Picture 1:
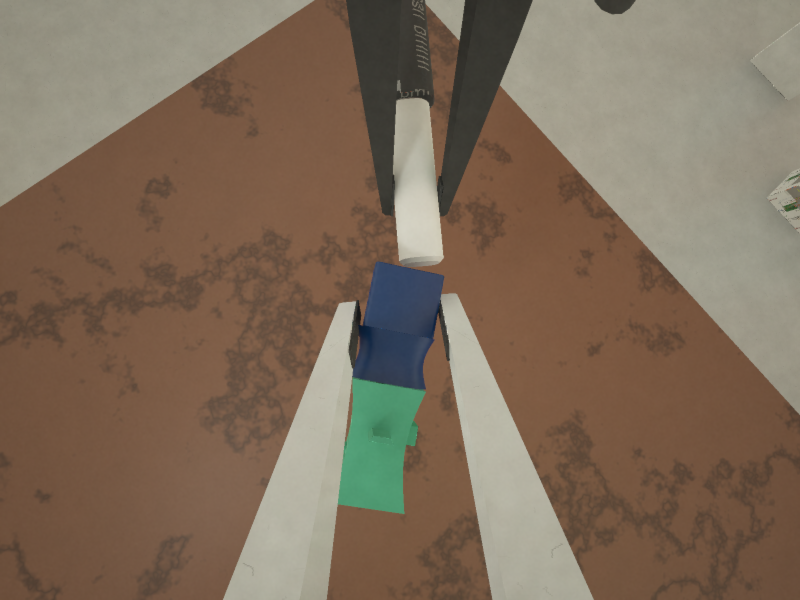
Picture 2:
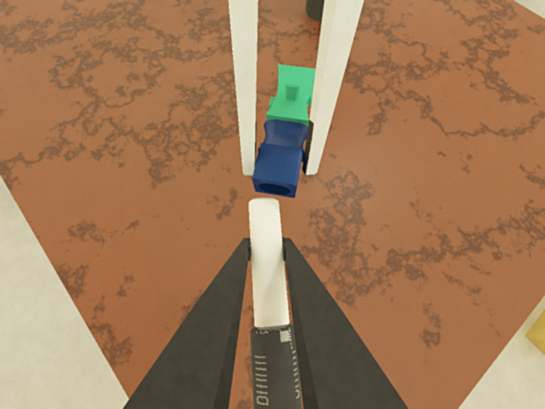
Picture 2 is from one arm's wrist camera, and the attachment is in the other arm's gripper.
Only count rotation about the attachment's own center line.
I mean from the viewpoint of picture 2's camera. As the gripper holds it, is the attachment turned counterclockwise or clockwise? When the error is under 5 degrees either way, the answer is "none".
counterclockwise
